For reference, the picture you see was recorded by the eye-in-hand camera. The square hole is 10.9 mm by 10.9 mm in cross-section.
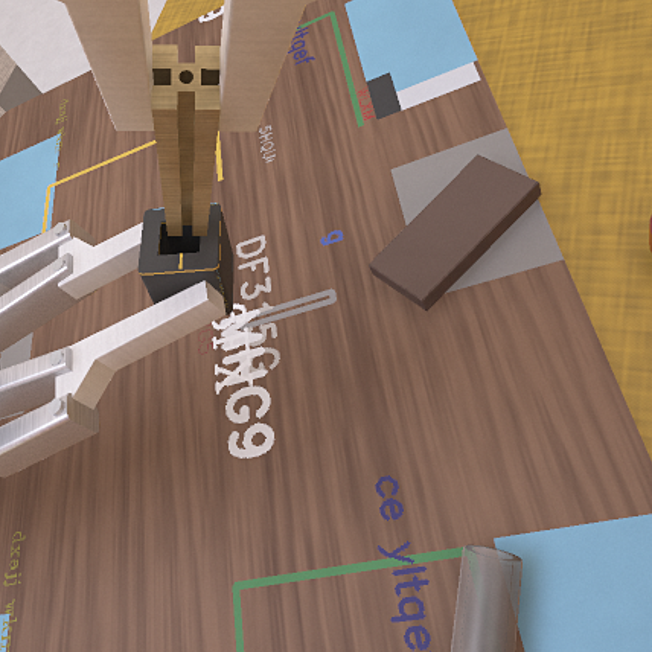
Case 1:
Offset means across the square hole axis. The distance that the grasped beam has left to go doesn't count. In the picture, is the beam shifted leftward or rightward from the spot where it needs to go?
It's shifted rightward.

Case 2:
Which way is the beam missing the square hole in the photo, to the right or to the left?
It's missing it to the right.

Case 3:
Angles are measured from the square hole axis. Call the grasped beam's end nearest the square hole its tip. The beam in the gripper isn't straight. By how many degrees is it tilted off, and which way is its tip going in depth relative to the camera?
26°, tip away from the camera

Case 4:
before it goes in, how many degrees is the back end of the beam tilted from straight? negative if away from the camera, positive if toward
+26°

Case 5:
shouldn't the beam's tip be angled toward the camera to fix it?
yes

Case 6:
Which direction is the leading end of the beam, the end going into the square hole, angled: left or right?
left

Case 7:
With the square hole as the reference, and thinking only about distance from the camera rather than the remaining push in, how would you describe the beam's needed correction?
Closer to the camera

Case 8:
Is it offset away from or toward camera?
Away
